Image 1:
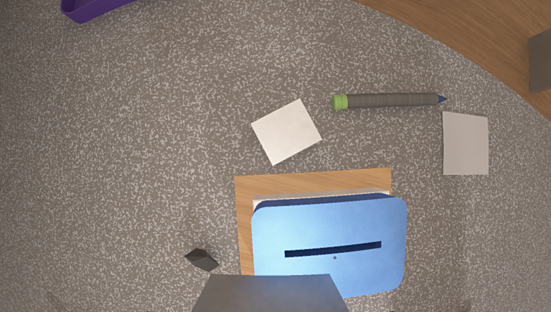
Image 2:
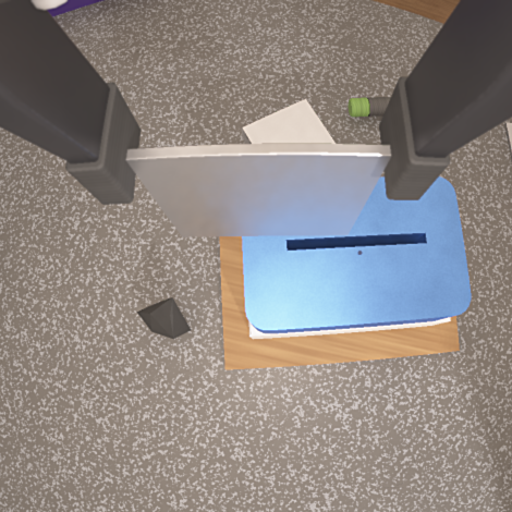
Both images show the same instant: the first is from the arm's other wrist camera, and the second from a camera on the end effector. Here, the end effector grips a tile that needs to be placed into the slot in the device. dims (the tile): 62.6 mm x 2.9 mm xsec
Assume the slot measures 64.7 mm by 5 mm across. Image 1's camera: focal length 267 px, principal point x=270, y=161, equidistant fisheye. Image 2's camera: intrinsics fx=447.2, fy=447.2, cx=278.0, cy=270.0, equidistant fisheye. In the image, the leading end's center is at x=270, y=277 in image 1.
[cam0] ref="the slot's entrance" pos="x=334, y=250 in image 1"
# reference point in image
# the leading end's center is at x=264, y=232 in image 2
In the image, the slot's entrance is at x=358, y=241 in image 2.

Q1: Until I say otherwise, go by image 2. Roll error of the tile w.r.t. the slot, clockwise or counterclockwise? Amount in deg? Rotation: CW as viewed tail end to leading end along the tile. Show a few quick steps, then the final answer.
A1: Across its leading end, its midline runs from x=182, y=233 to x=347, y=232
Matched to the slot, that would run from x=182, y=237 to x=347, y=228
So it's rolled about 3° clockwise
So: clockwise, 3°
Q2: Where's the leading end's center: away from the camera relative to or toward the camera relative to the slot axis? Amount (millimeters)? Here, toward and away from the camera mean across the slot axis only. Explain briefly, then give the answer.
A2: Image 2: leading end at x=264, y=232, slot at x=358, y=241
Image 1: leading end at x=270, y=277, slot at x=334, y=250
Let g be the gap along the axis, d the offset away from image 2's camera, and s the offset to the right in image 2
s ≈ -37.7 mm
In image 2 it looks -16.9 mm out along the axis: 0.32 g + 0.91 d + 0.28 s = -16.9
In image 1 it looks -7.2 mm out along the axis: 0.4 g - 0.53 d + 0.75 s = -7.2
Solving: g = 29.6 mm, d = -17.4 mm
So: toward, 17.4 mm
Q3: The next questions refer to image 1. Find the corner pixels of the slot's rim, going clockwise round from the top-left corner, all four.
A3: x=284, y=250, x=381, y=240, x=381, y=247, x=284, y=257
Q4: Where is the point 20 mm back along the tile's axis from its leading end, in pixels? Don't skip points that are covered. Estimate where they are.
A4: x=270, y=295
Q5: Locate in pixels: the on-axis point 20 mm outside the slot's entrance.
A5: x=342, y=261
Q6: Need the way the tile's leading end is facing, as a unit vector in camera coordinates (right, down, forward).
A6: [0.00, 0.00, 1.00]
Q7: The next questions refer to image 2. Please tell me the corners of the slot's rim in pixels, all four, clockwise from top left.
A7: x=286, y=239, x=425, y=232, x=427, y=243, x=286, y=250
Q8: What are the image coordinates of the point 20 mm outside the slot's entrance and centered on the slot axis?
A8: x=367, y=228
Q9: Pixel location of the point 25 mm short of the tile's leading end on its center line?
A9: x=262, y=210
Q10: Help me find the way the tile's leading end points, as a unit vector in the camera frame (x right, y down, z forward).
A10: [0.00, 0.20, 0.98]
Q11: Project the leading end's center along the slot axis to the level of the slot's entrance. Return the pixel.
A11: x=266, y=251
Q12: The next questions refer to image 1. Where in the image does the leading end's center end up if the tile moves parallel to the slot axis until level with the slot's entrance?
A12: x=270, y=258
